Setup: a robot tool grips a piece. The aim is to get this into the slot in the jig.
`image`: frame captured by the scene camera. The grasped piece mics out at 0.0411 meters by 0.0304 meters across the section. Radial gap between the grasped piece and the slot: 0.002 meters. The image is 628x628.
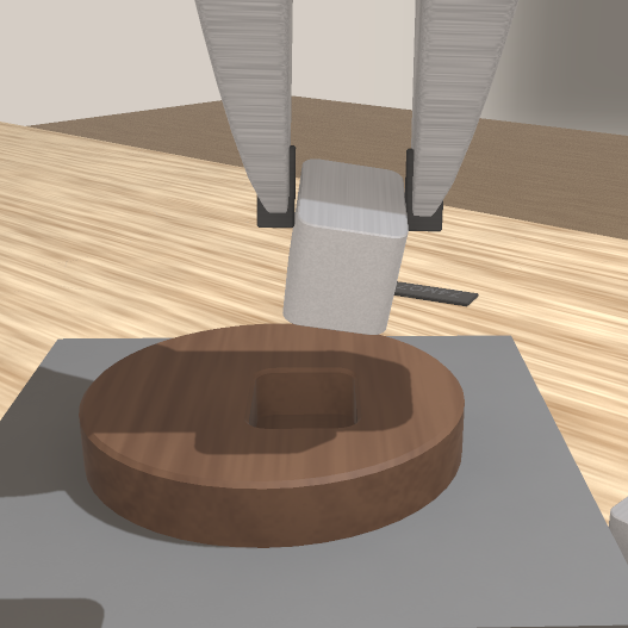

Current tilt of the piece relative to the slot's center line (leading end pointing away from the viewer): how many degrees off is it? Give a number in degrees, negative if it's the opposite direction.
15
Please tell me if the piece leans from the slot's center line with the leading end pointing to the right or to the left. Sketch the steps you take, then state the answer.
Leading end at (335, 291)
30 mm back along its center line: (351, 204)
If it were straight, that would be at (335, 194)
The difference has a component of 15.8 px to the right
At about 3.47 px/mm, that's 15.8 / 3.47 = 4.6 mm
Its tail end leans asin(4.6 / 30) = 9° that way, so its leading end points to the left
So: Left
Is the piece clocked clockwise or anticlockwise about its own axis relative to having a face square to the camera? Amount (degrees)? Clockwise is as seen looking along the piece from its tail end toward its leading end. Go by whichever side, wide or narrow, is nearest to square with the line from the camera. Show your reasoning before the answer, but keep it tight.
Across its leading end, its midline runs from (287, 285) to (383, 298)
Square to the camera, that would run from (287, 282) to (383, 300)
So it's rolled about 5° anticlockwise
So: Anticlockwise, 5°
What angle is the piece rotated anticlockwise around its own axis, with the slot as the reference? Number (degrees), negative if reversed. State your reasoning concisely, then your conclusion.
Across its leading end, its midline runs from (287, 285) to (383, 298)
Matched to the slot, that would run from (287, 285) to (383, 298)
So it's rolled about 0°
So: 0
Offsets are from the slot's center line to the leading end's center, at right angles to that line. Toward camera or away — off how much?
14.6 mm toward the camera.
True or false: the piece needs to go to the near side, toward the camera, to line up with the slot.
False
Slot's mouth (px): (304, 395)
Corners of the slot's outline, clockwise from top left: (256, 369), (353, 368), (358, 426), (247, 427)
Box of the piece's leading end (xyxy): [283, 251, 385, 337]
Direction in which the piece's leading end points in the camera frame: [-0.17, 0.81, 0.57]
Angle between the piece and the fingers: 23°
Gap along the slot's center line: 41.3 mm
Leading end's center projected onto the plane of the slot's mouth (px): (335, 414)
